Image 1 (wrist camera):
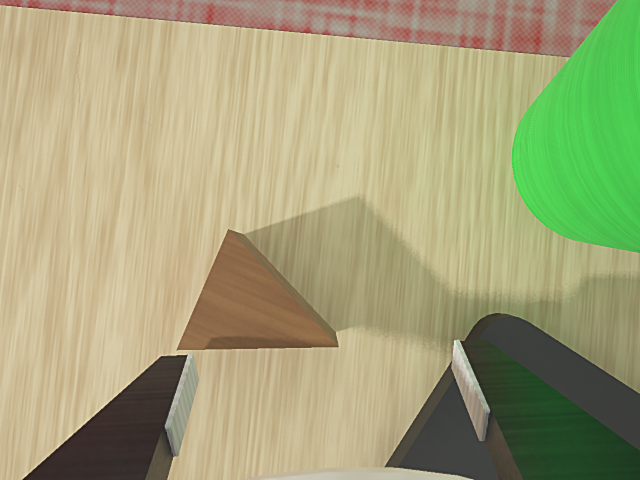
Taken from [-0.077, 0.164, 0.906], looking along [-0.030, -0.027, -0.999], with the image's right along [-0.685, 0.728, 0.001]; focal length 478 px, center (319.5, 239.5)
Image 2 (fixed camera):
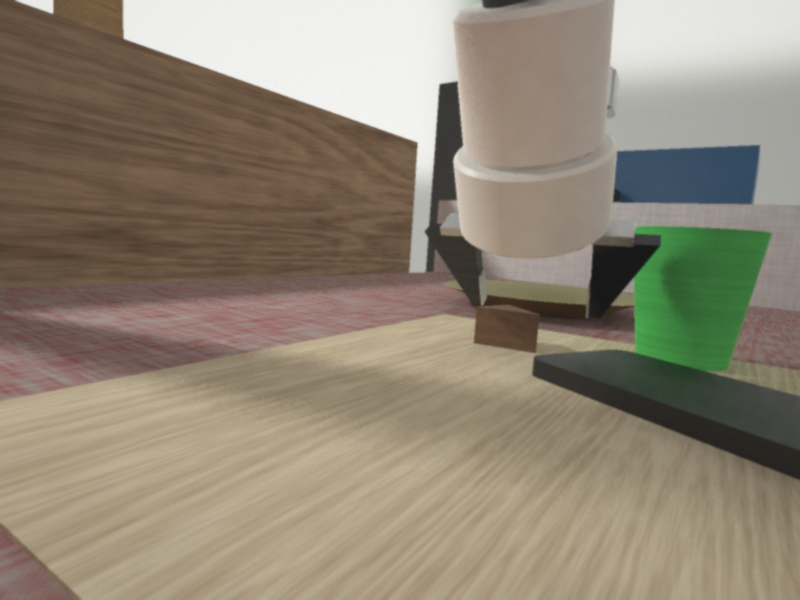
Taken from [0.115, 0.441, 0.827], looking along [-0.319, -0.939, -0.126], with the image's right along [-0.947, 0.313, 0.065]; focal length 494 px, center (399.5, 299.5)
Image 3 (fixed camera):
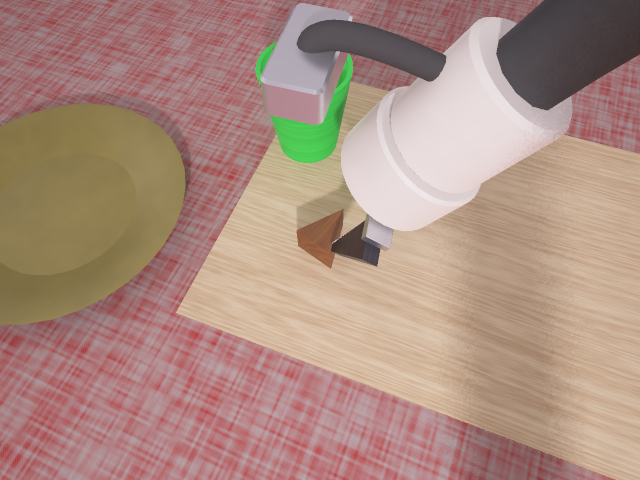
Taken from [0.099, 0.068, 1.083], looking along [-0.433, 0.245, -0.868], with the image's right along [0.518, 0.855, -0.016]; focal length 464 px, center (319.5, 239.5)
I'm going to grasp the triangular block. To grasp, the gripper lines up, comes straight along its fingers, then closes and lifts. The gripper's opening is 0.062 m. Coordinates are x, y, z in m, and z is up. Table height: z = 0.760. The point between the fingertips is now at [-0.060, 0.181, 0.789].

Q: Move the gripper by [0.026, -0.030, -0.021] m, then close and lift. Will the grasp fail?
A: Yes.

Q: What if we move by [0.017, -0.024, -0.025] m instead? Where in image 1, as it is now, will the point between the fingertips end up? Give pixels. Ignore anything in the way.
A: [225, 328]

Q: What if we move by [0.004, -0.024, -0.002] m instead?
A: [243, 301]

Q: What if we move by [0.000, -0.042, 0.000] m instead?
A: [200, 242]

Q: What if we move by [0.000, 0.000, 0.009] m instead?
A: [325, 368]
